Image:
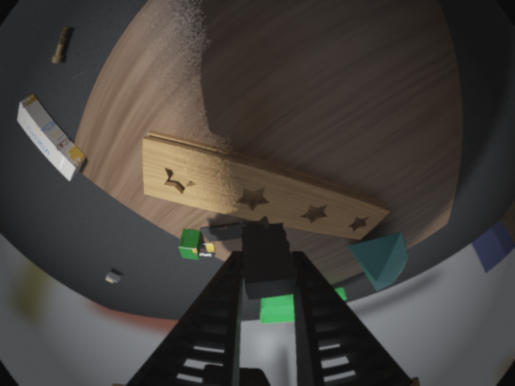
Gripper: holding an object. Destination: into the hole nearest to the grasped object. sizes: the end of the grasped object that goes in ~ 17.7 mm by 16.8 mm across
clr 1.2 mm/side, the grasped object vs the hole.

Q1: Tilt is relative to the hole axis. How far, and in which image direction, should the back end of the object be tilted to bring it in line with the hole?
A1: 4° to the left

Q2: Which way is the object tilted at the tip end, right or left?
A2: Left

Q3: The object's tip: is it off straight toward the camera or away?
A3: Away, by 11°.

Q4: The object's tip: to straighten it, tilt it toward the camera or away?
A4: Toward, by 11°.

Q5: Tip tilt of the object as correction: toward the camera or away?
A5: As correction, the tip should be tilted 11° toward the camera.

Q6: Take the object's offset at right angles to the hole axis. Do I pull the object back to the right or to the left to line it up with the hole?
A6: left

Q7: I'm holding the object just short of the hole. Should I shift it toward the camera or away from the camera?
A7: I should shift it away from the camera.

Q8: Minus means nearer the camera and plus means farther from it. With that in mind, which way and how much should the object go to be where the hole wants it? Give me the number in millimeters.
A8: +3.7 mm

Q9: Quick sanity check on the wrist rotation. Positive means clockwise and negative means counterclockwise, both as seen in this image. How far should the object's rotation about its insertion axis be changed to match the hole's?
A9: 22°
